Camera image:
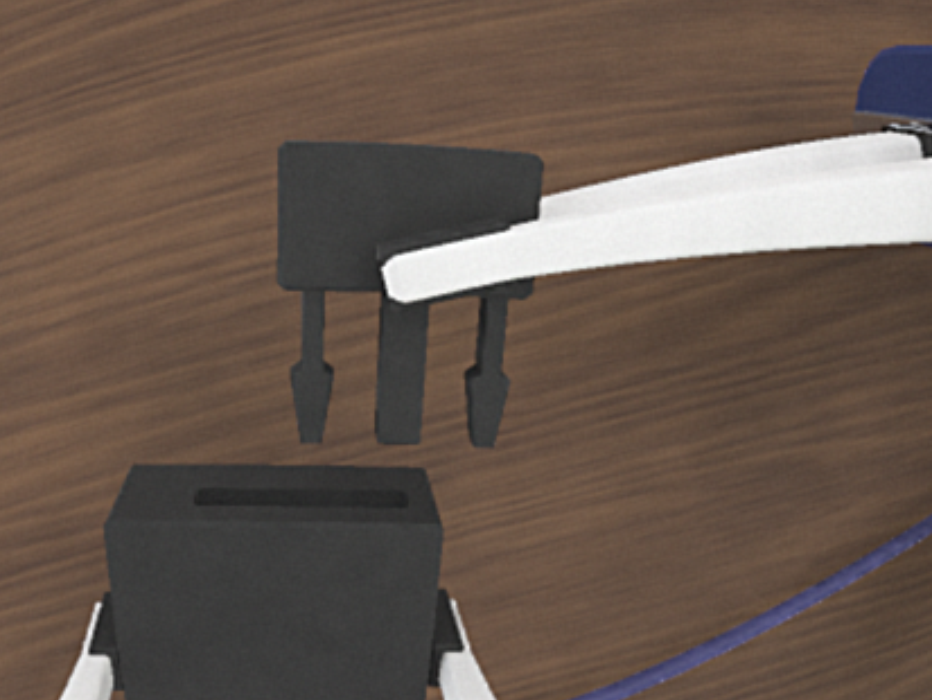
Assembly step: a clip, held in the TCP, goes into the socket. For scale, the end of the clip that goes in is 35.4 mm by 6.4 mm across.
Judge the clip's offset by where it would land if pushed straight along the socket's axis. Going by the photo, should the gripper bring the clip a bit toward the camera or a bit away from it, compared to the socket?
A bit toward the camera, 2.9 mm.

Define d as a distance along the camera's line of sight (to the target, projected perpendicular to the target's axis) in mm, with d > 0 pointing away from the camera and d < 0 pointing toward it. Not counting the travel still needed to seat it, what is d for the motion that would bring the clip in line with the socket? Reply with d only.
-2.9

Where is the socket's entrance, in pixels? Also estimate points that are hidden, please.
(301, 497)

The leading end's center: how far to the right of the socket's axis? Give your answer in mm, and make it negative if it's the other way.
15.5

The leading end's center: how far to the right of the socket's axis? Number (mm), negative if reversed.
15.5

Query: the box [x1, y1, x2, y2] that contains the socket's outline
[192, 488, 409, 508]

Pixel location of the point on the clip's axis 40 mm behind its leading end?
(409, 195)

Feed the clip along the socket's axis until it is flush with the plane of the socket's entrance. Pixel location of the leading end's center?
(393, 493)

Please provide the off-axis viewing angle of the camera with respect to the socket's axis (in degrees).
65°

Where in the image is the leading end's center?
(396, 438)

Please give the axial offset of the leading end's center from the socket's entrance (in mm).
10.1 mm

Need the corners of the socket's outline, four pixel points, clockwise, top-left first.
(197, 488), (405, 490), (409, 508), (192, 505)
